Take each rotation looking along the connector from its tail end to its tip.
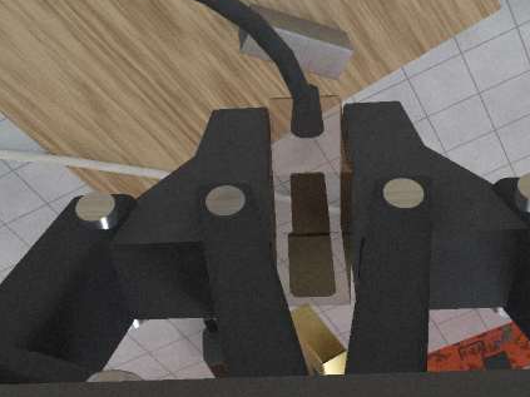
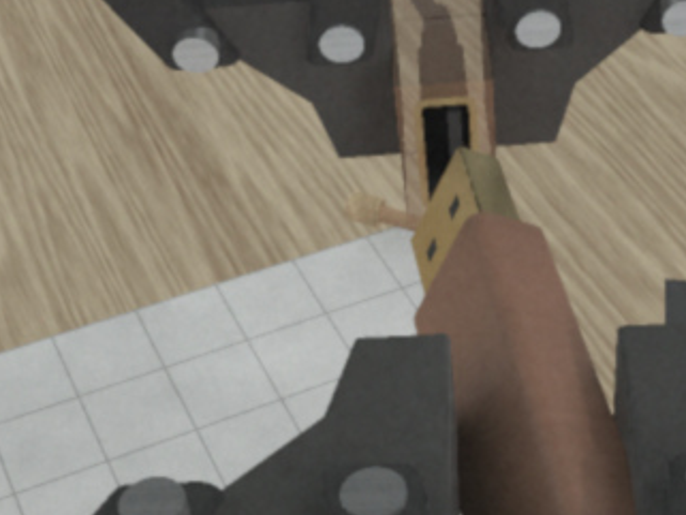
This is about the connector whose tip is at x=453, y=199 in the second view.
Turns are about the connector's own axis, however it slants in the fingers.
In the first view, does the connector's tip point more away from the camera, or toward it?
Toward

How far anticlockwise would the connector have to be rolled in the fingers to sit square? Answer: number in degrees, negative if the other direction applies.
28.0

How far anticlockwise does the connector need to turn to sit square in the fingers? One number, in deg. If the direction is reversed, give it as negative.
28.0
